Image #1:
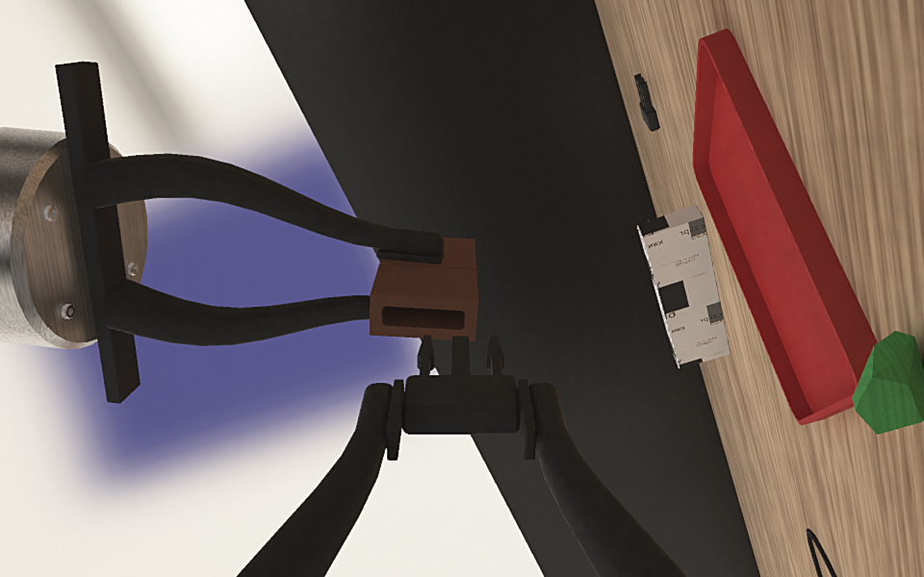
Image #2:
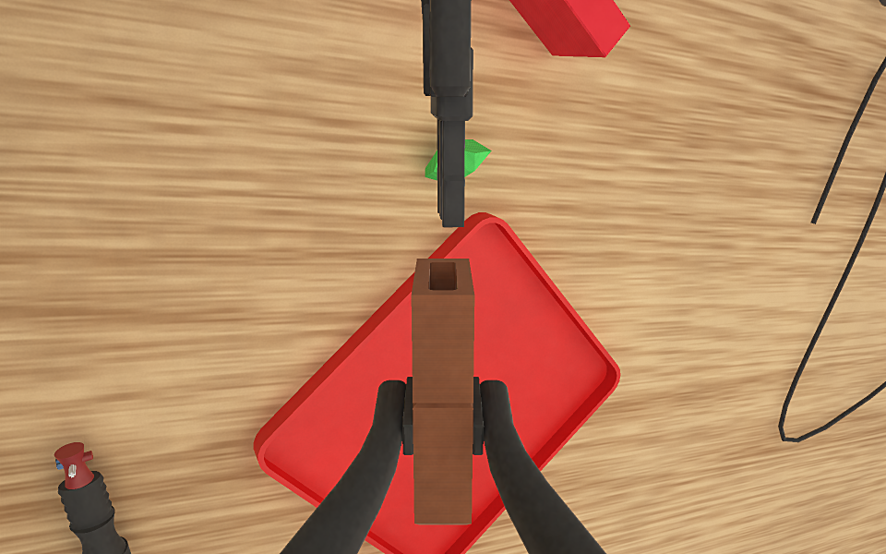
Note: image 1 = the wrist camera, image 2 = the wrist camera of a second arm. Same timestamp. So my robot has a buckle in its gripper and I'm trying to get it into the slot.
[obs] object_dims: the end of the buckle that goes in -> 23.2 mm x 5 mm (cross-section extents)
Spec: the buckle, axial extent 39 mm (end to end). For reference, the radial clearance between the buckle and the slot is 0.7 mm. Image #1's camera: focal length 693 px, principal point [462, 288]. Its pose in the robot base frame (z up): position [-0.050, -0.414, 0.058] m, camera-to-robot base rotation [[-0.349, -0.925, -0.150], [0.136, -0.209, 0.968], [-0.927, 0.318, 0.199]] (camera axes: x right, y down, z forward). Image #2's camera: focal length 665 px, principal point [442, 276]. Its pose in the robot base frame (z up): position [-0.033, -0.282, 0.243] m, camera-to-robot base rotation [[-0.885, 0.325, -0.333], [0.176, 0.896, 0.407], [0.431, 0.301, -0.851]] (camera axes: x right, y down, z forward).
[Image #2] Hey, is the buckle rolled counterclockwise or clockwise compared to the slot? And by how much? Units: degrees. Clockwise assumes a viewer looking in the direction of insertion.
counterclockwise, 4 degrees
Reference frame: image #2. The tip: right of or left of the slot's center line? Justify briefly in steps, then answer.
Tip at [450, 219], slot at [443, 275]
Gap along the axis ≈ 11.1 mm
Pushed straight in, it lands at [450, 263]
Its miss has a component of 7.0 px right
Scale that way ≈ 4.16 px/mm
Offset = 7.0 / 4.16 = 1.7 mm
So: right
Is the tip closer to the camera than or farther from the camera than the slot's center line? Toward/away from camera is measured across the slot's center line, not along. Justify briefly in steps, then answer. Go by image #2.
Image #2: tip at [450, 219], slot at [443, 275]
Image #1: tip at [460, 343], slot at [423, 318]
Let g be the gap along the axis, d the offset away from image #2's camera, and s the offset to the right in image #2
s ≈ 1.7 mm
In image #2 it looks 13.7 mm out along the axis: 0.96 g + 0.27 d = 13.7
In image #1 it looks 11.2 mm across the axis (right is positive): 1.0 d + 0.05 s = 11.2
Solving: g = 11.1 mm, d = 11.1 mm
So: farther
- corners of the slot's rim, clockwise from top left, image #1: [381, 306], [465, 311], [464, 330], [381, 325]
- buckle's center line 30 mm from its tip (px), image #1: [460, 400]
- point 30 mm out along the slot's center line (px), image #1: [417, 368]
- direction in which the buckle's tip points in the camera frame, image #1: [0.00, -0.39, 0.92]
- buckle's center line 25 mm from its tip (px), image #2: [450, 113]
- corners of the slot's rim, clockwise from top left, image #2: [430, 262], [455, 262], [457, 290], [428, 290]
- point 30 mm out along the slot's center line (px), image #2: [443, 143]
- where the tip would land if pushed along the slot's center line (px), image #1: [460, 325]
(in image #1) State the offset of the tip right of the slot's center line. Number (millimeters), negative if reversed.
11.1
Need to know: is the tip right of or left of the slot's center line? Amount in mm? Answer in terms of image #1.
right, 11.1 mm
